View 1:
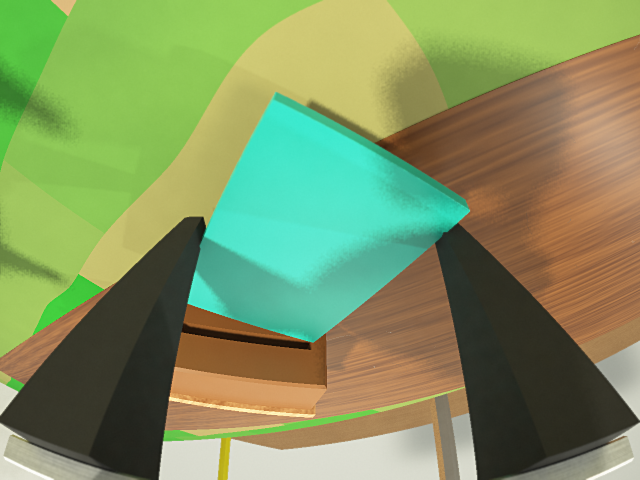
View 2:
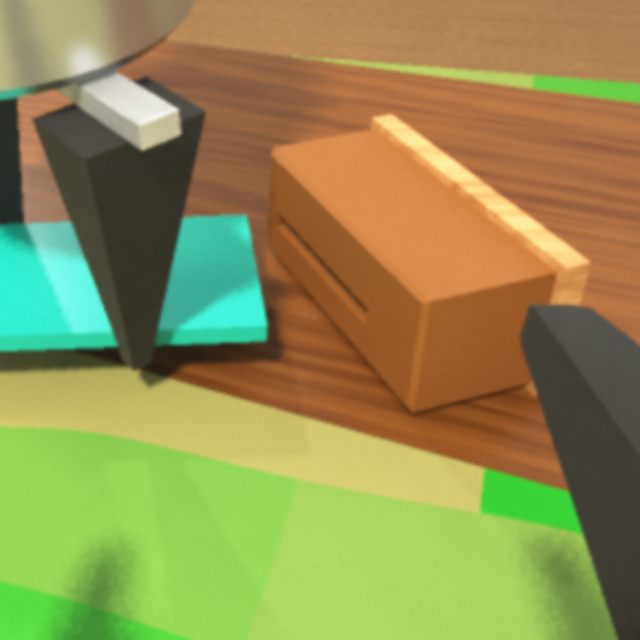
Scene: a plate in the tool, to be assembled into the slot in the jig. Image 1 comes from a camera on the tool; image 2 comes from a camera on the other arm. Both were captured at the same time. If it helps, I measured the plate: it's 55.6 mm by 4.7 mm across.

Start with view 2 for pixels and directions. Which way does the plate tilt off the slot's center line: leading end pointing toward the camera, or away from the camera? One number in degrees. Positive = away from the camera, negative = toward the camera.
-14
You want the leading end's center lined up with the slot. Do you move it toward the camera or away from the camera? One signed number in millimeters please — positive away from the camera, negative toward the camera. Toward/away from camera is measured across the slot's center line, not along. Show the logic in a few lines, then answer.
View 2: leading end at (255, 273), slot at (317, 264)
View 1: leading end at (248, 318), slot at (246, 337)
Let g be the gap along the axis, d the offset away from view 2's camera, and s the offset downward in view 2
s ≈ -1.2 mm
In view 2 it looks 16.7 mm out along the axis: 0.92 g + 0.4 d = 16.7
In view 1 it looks 0.0 mm across the axis (right is positive): 0.82 d - 0.57 s = 0.0
Solving: g = 18.5 mm, d = -0.8 mm
Answer: 0.8
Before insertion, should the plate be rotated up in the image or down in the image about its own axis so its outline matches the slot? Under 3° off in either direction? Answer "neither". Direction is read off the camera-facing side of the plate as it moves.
neither
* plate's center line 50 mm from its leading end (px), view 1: (315, 239)
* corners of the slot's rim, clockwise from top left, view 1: (182, 321), (311, 339), (311, 350), (180, 332)
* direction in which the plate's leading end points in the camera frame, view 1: [-0.51, 0.59, 0.62]
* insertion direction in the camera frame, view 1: [-0.23, 0.67, 0.71]
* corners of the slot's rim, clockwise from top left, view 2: (276, 211), (367, 308), (365, 325), (276, 226)
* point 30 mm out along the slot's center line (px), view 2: (216, 285)
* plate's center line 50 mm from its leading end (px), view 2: (73, 280)
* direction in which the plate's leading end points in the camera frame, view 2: [1.00, -0.04, -0.03]
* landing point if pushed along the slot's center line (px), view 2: (318, 259)
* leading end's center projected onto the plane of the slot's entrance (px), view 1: (246, 340)
